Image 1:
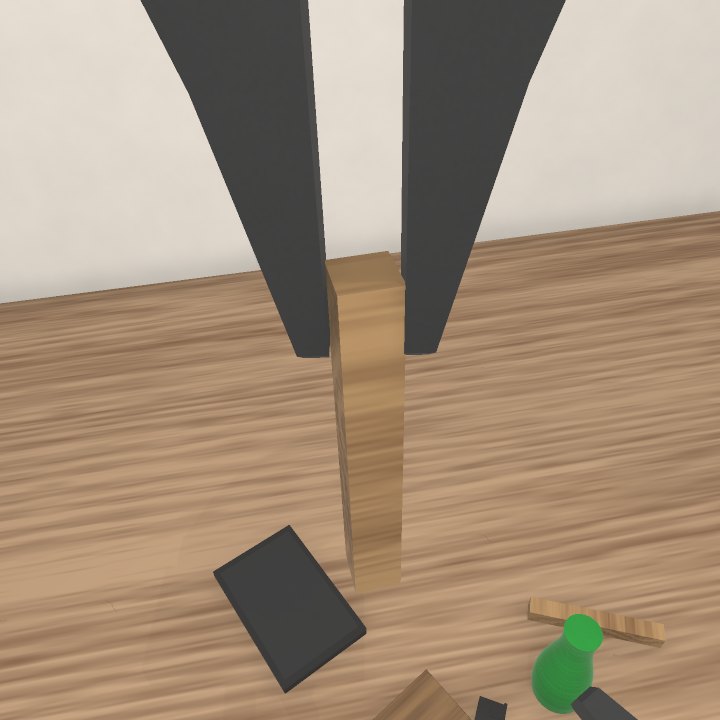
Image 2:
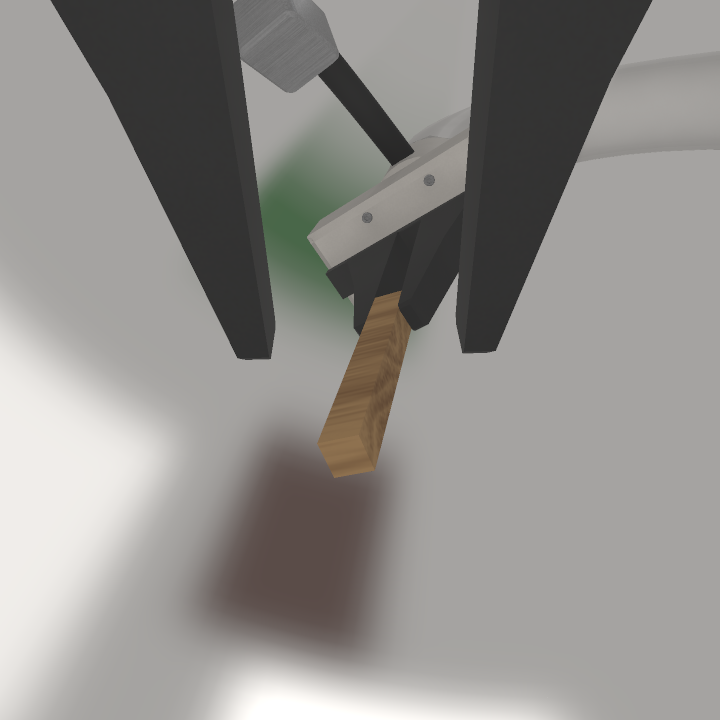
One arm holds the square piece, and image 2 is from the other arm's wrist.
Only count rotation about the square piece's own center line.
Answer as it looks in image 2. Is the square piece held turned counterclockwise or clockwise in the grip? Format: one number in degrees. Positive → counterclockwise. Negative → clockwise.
-13

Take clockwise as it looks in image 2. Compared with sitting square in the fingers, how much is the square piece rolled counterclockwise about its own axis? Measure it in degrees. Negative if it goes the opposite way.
-13

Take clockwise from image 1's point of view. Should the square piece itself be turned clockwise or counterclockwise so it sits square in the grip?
Clockwise

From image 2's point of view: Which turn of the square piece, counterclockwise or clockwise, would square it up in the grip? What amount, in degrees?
13 degrees counterclockwise

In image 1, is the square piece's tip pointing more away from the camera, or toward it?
Away
